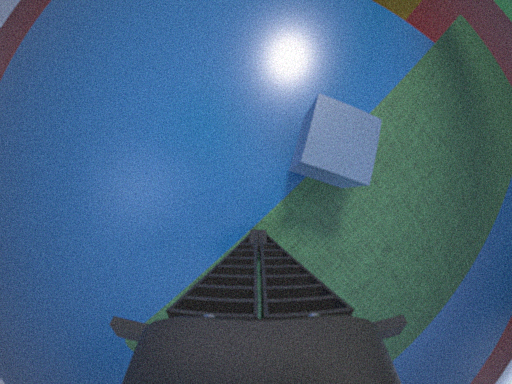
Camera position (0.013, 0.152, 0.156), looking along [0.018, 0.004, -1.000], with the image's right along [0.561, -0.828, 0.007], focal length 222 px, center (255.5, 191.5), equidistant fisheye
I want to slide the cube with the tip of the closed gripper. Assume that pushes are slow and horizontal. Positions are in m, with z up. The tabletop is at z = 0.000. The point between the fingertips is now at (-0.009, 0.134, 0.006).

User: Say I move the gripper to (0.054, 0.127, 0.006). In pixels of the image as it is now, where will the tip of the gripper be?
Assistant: (316, 165)

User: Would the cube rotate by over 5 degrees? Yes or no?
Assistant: No
